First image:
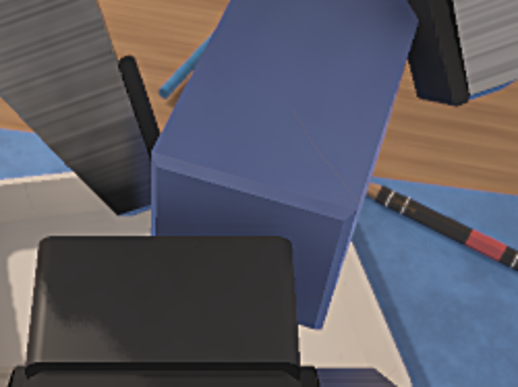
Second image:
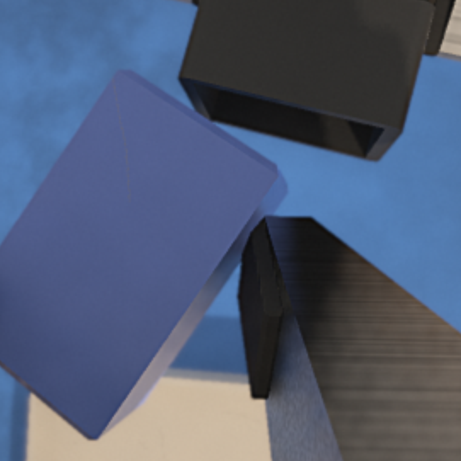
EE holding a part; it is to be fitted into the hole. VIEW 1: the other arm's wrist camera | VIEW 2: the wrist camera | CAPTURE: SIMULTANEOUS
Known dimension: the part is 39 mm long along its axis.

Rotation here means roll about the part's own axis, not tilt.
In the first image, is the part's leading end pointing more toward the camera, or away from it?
toward
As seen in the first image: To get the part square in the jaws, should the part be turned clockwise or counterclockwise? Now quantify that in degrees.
counterclockwise, 17°
